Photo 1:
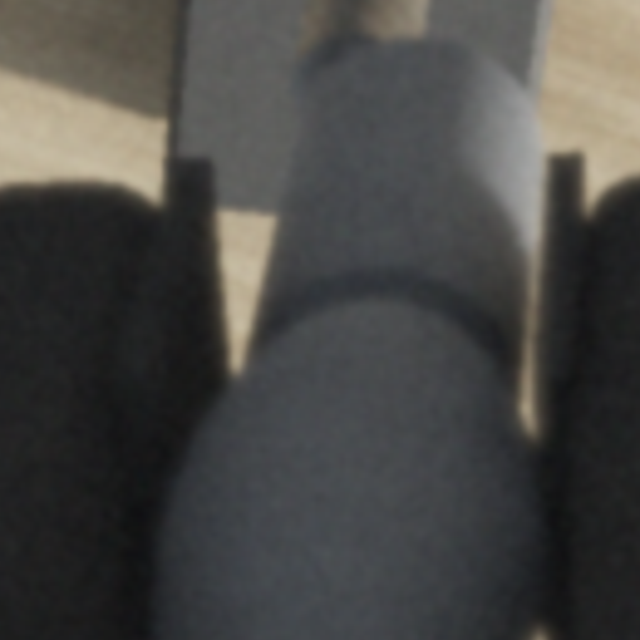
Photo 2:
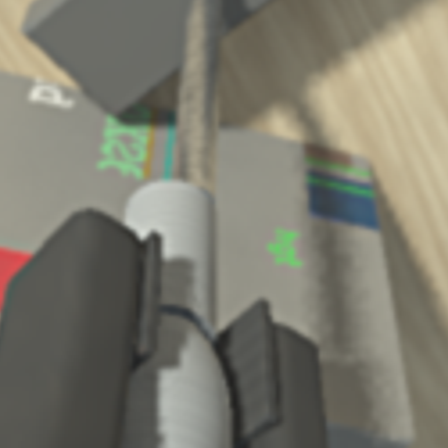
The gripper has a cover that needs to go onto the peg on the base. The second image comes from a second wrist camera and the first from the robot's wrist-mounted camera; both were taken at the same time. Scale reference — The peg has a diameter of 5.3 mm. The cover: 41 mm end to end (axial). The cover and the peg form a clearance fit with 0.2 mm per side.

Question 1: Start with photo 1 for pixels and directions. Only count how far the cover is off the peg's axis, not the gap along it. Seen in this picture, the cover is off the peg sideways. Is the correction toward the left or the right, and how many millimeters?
Toward the left, 3.0 mm
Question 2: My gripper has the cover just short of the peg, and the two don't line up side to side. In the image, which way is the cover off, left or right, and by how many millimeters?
Right, 3.0 mm
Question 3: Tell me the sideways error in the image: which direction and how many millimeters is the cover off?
Right, 3.0 mm
